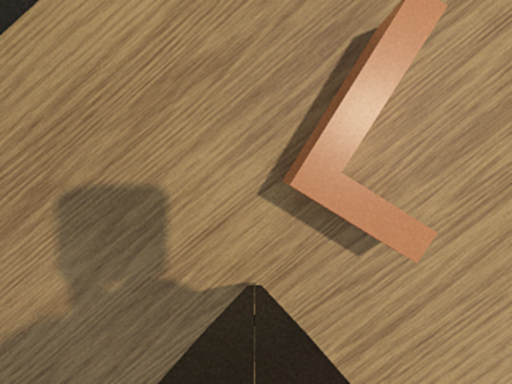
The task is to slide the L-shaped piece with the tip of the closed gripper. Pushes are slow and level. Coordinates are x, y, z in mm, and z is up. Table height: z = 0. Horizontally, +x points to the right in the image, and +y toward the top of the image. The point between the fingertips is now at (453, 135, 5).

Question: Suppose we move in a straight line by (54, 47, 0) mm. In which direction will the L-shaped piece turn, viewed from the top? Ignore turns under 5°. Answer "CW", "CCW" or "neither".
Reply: CCW

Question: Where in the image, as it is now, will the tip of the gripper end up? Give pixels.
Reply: (368, 195)
